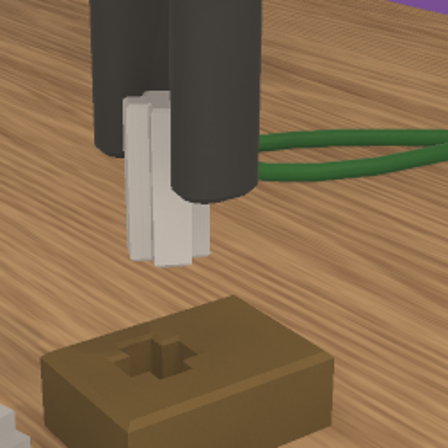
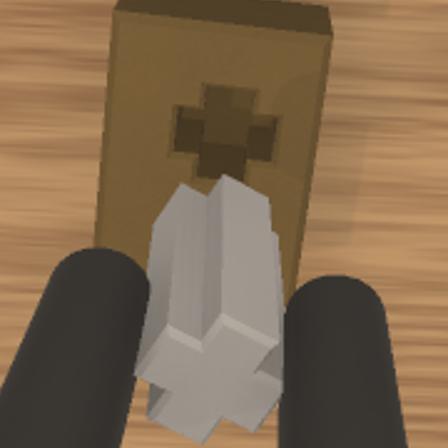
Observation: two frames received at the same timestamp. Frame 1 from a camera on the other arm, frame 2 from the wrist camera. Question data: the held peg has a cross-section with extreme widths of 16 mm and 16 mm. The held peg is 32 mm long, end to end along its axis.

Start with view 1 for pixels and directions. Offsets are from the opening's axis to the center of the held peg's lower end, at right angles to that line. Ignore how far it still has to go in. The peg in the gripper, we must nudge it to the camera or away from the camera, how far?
To the camera, 2 mm.
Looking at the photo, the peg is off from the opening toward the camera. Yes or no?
No
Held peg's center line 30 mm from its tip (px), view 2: (212, 371)
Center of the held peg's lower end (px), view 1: (168, 253)
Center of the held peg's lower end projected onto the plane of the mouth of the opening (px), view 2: (224, 157)
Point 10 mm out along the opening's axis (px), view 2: (221, 164)
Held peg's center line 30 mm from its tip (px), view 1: (165, 109)
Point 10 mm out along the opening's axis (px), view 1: (155, 312)
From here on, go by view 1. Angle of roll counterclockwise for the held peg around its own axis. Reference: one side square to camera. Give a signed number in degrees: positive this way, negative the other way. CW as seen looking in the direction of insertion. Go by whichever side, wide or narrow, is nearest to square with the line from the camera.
7
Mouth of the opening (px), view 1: (156, 355)
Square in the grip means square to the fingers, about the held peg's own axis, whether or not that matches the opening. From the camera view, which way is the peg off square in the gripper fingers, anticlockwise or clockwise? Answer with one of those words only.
clockwise
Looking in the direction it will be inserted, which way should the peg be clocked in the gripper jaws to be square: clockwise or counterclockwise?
Counterclockwise
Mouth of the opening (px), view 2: (225, 137)
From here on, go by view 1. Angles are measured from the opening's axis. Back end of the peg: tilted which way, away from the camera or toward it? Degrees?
Away from the camera, 3°
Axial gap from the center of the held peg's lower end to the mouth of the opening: 22 mm
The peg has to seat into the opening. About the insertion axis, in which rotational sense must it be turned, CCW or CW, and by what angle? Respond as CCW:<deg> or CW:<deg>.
CCW:26
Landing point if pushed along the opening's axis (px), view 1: (169, 349)
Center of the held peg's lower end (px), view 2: (216, 226)
